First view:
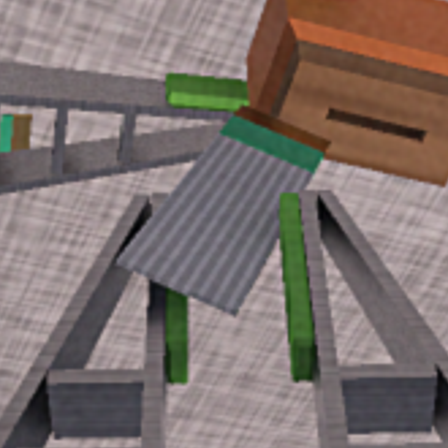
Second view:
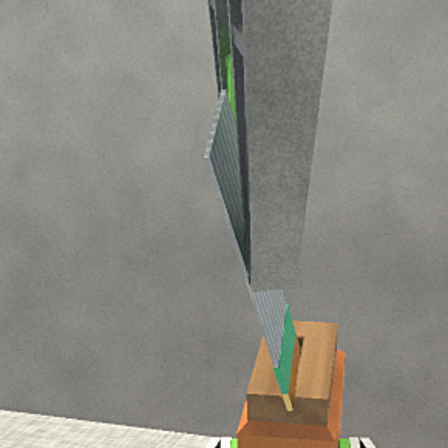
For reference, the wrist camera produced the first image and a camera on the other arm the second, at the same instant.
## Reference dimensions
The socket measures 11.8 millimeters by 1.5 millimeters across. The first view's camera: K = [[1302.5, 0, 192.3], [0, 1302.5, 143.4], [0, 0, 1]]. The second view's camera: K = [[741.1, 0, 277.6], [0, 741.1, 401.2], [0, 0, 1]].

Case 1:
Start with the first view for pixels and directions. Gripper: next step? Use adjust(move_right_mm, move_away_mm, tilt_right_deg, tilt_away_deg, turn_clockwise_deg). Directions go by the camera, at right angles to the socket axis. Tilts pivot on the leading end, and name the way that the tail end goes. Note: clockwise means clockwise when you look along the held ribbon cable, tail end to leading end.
adjust(10.2, 4.0, 13, 17, -1)
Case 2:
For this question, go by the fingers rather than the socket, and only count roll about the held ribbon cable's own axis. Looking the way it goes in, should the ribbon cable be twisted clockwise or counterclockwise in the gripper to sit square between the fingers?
It should be twisted counterclockwise in the gripper.
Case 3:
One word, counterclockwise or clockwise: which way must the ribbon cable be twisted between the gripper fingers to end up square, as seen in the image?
counterclockwise
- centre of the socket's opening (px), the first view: (375,126)
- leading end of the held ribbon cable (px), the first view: (285,125)
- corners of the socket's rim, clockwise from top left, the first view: (329,109), (424,132), (419,142), (325,119)
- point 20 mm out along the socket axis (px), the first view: (397,231)
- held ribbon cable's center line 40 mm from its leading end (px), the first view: (186,271)
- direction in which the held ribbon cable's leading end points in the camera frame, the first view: [0.28, -0.33, 0.90]
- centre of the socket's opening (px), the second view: (295,355)
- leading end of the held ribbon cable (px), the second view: (294,379)
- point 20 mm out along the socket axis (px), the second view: (296,239)
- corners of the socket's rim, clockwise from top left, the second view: (294,336), (303,337), (296,376), (286,375)
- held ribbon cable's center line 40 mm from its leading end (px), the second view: (223,148)
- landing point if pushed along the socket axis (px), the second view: (293,395)
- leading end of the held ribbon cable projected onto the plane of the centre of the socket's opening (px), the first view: (283,111)
